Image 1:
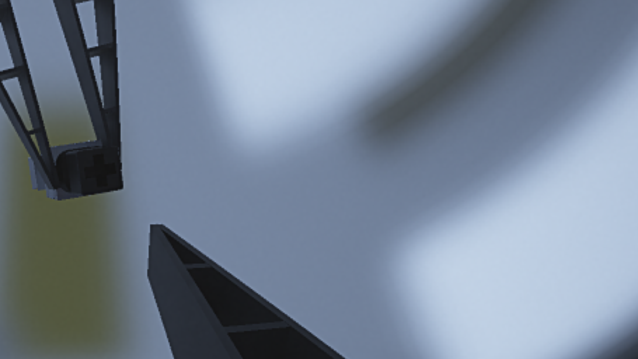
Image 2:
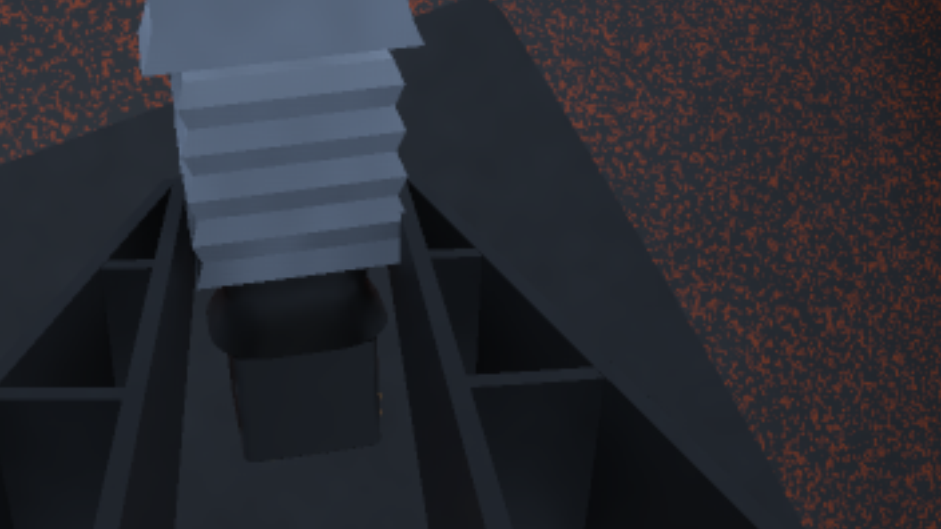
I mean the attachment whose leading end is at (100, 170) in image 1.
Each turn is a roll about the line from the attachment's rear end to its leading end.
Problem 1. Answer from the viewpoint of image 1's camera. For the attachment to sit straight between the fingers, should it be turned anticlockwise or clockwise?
Anticlockwise
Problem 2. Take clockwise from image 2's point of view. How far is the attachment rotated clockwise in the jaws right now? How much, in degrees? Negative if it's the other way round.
-7.5
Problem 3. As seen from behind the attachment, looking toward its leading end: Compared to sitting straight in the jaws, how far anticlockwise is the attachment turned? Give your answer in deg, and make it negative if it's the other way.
+7.5
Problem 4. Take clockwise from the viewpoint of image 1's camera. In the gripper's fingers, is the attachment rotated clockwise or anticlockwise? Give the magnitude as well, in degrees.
Clockwise, 7.5 degrees
